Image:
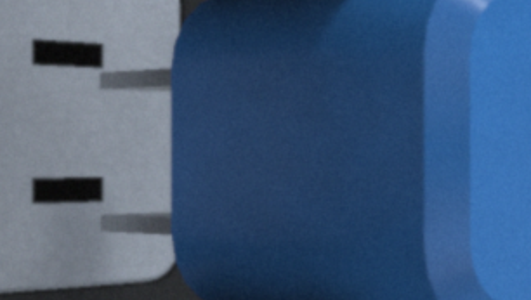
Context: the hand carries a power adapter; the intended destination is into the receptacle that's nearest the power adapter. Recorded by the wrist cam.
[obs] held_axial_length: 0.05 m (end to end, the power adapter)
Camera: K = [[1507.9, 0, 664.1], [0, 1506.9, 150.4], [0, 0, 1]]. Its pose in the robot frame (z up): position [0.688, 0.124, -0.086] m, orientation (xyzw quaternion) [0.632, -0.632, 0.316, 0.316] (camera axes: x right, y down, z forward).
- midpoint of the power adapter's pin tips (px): (128, 151)
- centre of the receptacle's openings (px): (68, 122)
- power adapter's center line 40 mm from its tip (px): (441, 150)
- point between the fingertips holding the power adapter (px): (329, 150)
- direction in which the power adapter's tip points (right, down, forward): [-0.80, 0.00, 0.60]
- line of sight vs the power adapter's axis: 33.6°
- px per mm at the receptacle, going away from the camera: 9.8
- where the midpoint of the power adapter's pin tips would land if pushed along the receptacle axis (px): (82, 151)
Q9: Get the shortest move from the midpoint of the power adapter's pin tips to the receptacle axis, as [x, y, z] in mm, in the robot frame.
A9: [2.8, 1.5, 0.0]
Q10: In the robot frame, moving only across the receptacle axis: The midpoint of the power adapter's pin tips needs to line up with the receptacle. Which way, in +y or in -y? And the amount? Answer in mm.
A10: +y, 1.5 mm
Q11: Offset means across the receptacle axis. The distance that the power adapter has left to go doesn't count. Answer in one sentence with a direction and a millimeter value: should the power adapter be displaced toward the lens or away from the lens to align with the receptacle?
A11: It should be displaced 1.4 mm toward the lens.
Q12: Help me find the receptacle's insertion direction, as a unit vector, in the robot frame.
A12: [0.00, 0.00, -1.00]
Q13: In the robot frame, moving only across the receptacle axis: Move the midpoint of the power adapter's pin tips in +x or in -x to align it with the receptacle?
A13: +x
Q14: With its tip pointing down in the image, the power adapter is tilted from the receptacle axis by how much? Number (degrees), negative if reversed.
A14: 0.2
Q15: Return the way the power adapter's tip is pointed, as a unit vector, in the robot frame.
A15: [0.00, 0.00, -1.00]
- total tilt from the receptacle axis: 0.2°
